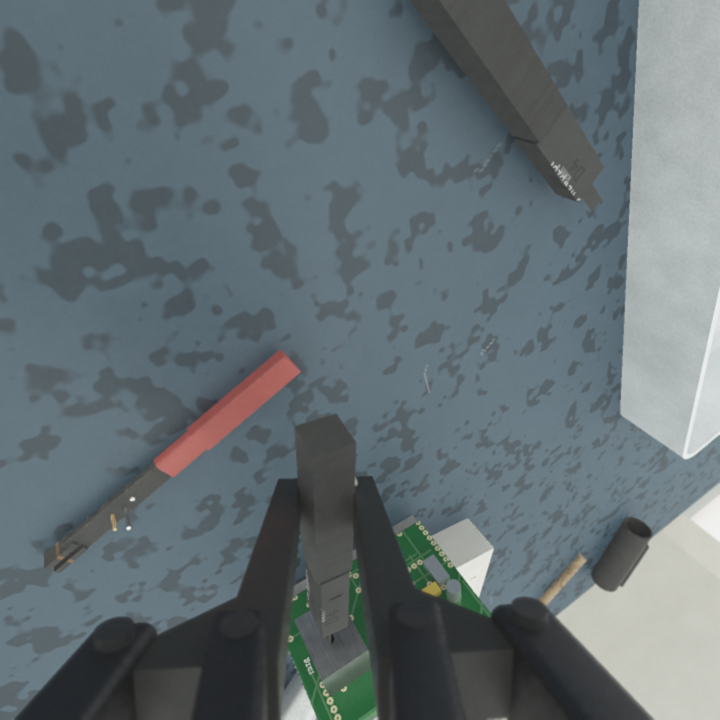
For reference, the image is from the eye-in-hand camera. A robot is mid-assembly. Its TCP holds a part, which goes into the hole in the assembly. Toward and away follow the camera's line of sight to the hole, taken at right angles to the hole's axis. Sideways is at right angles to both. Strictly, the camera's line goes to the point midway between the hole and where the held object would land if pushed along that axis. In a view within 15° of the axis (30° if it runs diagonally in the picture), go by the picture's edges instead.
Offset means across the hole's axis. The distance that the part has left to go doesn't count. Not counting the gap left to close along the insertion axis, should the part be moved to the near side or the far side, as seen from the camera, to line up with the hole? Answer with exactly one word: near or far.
far

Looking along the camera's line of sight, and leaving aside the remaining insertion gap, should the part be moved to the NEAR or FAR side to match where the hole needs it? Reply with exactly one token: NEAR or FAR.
FAR

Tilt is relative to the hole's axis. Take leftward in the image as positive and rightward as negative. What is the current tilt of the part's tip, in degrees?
11°

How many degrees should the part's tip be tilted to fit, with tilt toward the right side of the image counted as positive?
11°

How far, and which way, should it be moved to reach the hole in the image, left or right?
0.9 mm right

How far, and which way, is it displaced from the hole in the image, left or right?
0.9 mm left
